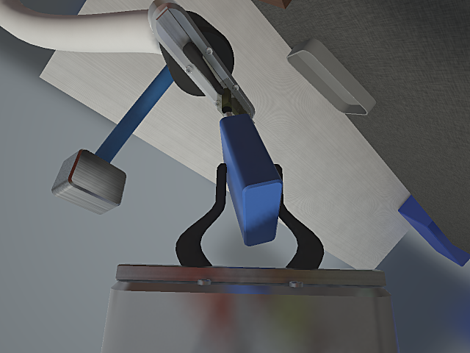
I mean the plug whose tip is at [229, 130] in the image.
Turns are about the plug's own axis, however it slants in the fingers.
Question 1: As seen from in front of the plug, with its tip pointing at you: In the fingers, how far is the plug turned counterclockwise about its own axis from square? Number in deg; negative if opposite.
-3
